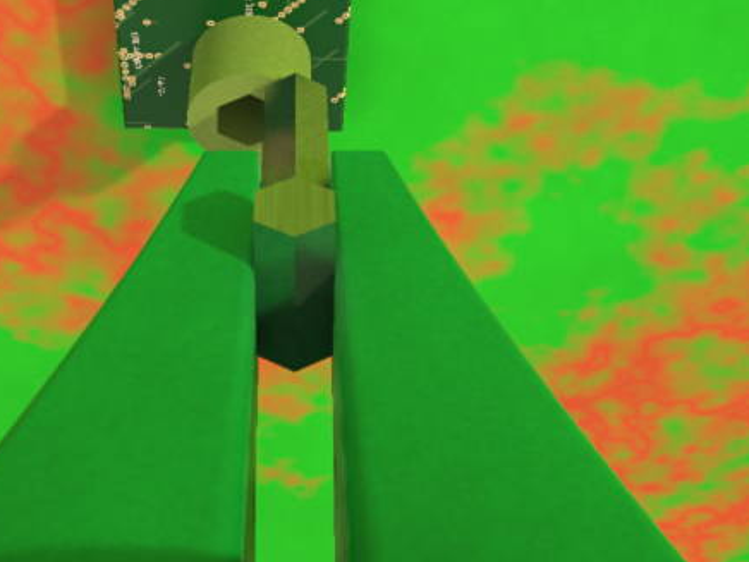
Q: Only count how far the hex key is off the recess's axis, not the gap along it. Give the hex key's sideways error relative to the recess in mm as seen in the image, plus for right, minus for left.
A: +6 mm

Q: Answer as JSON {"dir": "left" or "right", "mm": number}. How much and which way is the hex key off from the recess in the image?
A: {"dir": "right", "mm": 6}

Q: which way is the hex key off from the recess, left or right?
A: right

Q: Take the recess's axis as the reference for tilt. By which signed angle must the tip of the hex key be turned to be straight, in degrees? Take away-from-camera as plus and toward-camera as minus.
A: -9°

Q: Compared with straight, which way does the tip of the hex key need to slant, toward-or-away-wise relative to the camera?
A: Toward the camera

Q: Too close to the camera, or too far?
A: Too close.
